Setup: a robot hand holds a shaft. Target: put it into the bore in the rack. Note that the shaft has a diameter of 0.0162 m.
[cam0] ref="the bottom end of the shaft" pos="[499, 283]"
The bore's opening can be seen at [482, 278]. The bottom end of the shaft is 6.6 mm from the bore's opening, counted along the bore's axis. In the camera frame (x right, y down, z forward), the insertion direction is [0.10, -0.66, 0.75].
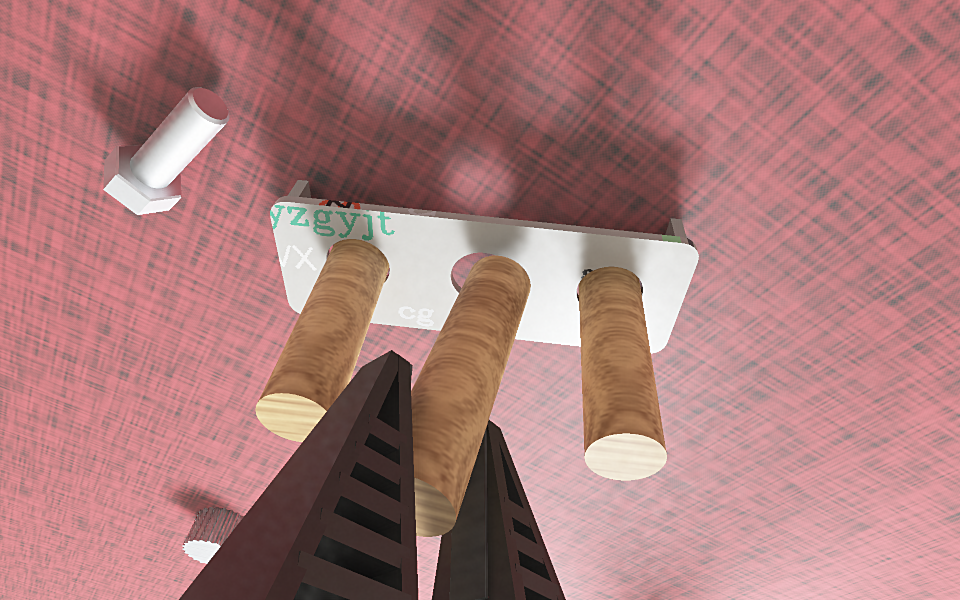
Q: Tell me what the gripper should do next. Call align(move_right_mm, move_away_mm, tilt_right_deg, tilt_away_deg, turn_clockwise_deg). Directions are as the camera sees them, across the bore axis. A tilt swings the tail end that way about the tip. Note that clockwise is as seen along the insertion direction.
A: align(-4.5, 4.8, 9, 5, 0)
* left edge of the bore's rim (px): [450, 274]
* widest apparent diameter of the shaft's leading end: 63 px
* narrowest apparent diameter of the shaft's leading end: 51 px
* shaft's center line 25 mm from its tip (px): [474, 344]
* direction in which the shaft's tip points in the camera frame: [0.25, -0.57, 0.79]
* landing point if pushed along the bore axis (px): [501, 267]
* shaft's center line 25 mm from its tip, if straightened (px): [491, 353]
